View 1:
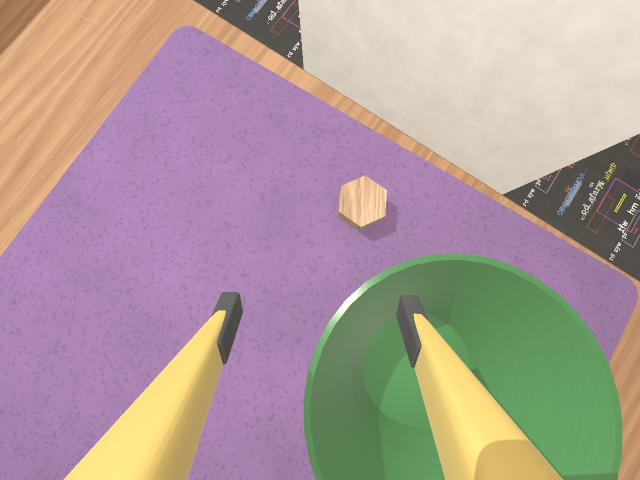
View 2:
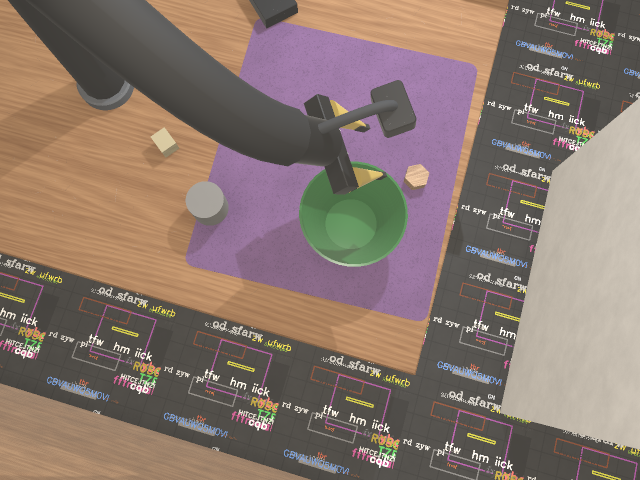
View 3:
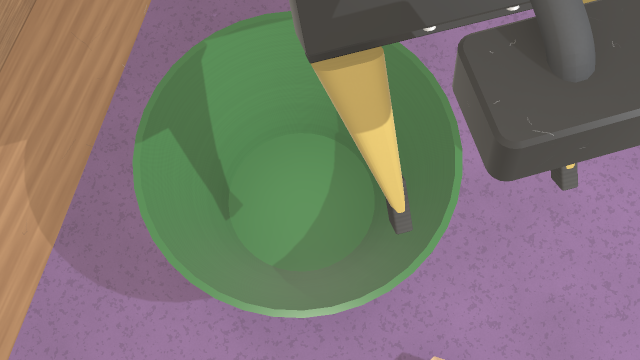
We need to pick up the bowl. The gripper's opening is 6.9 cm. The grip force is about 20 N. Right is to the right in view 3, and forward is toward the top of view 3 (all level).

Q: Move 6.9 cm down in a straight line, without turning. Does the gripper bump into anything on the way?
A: Yes
